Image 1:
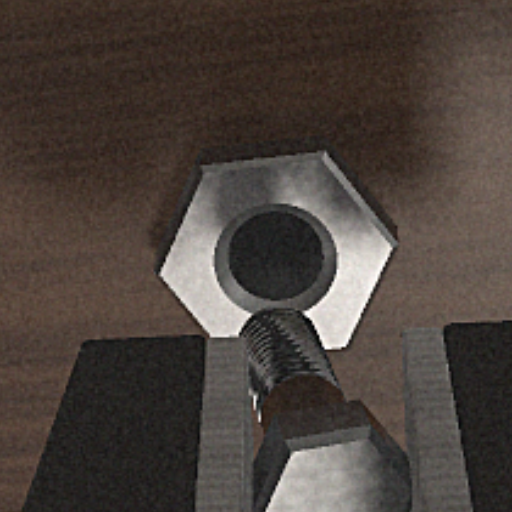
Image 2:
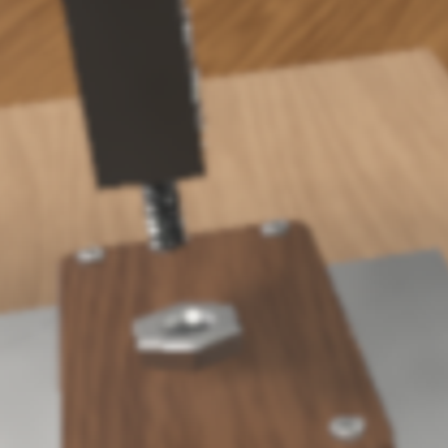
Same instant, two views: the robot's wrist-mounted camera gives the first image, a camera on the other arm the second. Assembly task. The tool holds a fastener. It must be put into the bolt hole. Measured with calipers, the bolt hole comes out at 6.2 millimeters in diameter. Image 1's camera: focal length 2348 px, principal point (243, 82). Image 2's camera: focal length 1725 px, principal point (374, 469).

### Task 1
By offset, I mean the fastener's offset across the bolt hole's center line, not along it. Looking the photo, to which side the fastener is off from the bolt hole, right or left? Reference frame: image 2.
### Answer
Left
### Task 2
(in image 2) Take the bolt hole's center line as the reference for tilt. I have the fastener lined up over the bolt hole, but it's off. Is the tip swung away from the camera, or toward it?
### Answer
Away from the camera.
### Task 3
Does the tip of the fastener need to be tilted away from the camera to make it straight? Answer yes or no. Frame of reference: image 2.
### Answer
no
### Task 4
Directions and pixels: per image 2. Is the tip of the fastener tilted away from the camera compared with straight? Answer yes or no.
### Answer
yes
